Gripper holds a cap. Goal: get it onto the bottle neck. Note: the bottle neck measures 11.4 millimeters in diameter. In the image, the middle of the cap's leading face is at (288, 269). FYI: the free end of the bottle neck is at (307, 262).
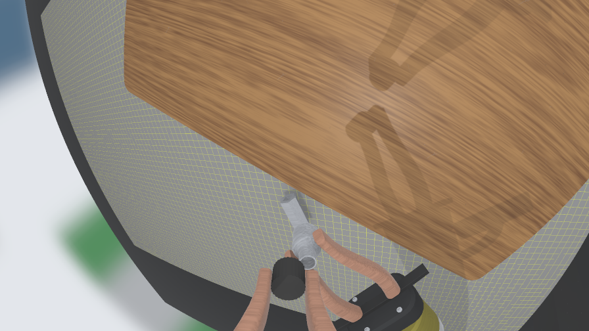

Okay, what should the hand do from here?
Shift the cap 11.1 mm right and 10.1 mm to the far side. Then slide it straight on.
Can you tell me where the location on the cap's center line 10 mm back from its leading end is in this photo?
(288, 280)
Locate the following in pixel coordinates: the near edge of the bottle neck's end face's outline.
(307, 255)
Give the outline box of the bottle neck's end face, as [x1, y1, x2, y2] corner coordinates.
[298, 255, 316, 270]
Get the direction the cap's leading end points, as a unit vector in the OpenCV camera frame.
[-0.01, -0.25, 0.97]
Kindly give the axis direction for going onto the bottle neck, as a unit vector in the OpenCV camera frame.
[-0.01, -0.25, 0.97]
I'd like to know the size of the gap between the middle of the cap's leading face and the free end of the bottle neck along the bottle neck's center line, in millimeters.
20.9
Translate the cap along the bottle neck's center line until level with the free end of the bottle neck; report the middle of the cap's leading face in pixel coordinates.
(289, 249)
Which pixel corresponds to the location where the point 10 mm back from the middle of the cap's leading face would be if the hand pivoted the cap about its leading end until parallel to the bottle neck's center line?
(288, 280)
